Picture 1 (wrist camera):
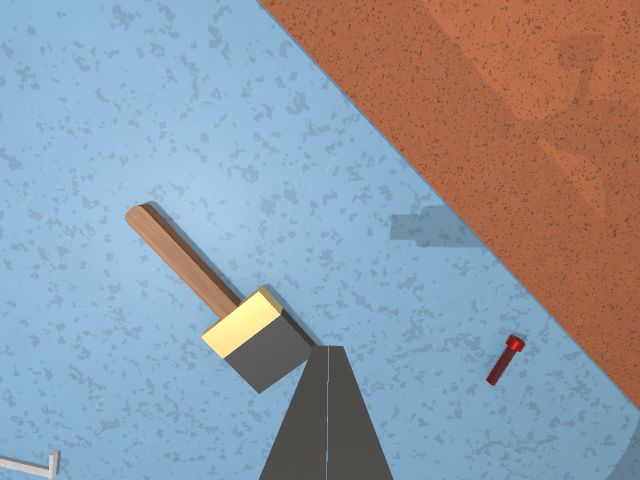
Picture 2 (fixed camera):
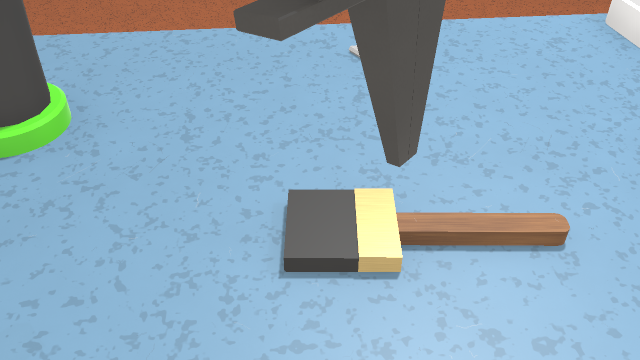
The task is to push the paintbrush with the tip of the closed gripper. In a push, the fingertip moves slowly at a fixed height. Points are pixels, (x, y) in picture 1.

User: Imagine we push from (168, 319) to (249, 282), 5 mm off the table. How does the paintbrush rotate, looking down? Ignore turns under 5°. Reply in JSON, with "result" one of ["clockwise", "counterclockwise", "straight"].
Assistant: {"result": "clockwise"}
